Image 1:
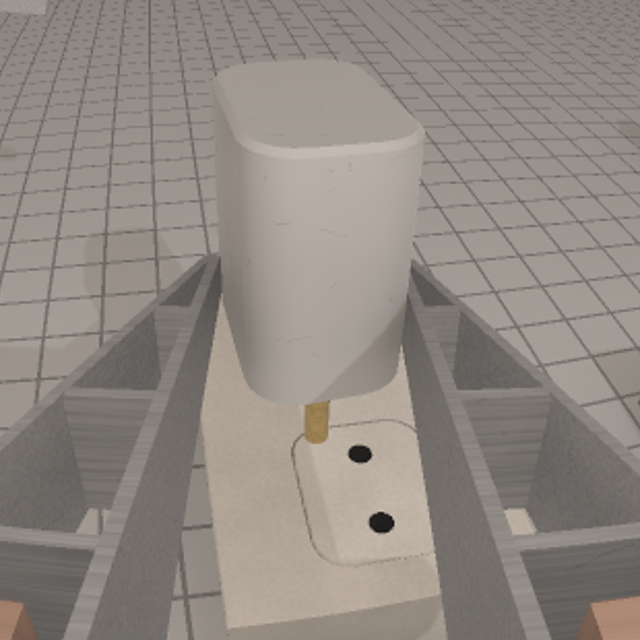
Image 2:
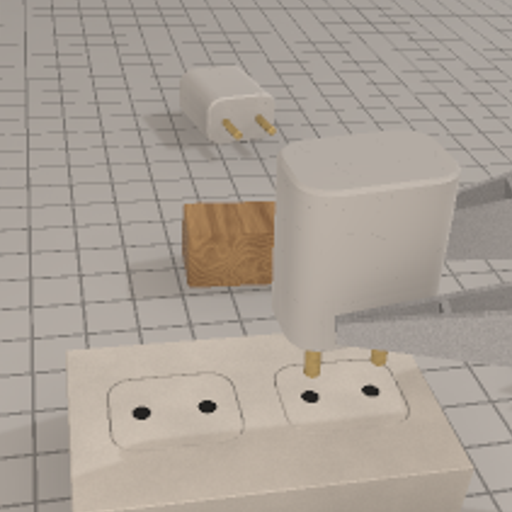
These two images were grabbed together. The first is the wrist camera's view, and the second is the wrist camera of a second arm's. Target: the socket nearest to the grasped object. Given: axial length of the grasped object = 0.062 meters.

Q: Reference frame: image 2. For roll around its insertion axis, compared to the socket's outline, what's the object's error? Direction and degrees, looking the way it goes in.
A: Counterclockwise 4°
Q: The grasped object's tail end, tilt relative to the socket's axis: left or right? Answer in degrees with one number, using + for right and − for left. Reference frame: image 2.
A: -2
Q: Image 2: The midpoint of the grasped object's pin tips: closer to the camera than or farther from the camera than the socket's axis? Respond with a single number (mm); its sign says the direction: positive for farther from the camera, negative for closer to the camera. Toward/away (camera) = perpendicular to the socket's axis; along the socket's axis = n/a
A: -16
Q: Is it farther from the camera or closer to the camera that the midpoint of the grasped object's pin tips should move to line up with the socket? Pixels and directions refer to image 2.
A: Farther
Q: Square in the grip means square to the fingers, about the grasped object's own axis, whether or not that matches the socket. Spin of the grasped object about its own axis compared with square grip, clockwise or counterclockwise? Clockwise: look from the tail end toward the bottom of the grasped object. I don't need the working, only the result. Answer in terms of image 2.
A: Counterclockwise
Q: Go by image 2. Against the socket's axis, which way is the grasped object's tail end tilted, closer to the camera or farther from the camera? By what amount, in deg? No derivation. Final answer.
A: Closer, 1 degree
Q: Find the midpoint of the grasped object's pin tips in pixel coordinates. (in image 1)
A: [302, 402]
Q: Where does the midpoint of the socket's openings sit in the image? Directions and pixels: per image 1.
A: [370, 487]
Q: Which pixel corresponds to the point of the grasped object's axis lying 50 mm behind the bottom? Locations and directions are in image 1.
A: [308, 167]
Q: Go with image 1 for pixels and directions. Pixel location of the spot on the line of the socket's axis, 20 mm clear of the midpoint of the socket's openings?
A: [380, 426]
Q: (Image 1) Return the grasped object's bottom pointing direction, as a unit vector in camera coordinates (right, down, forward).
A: [-0.02, 0.85, 0.52]
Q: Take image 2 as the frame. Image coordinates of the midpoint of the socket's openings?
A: [340, 393]
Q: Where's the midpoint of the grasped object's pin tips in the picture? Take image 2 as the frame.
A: [345, 367]
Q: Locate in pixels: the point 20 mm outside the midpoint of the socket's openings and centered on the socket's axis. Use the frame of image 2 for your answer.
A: [349, 341]
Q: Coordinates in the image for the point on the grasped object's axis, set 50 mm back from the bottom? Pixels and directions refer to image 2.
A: [363, 204]
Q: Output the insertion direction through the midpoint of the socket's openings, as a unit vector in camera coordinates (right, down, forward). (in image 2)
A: [-0.07, 0.79, 0.61]
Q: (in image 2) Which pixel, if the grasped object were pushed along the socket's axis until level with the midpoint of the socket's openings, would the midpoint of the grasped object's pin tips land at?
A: [334, 429]
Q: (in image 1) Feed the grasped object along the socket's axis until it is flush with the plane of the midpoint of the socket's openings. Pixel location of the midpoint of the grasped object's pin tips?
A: [299, 474]
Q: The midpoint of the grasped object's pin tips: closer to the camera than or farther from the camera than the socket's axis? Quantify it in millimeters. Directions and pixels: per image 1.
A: Farther, 2 mm
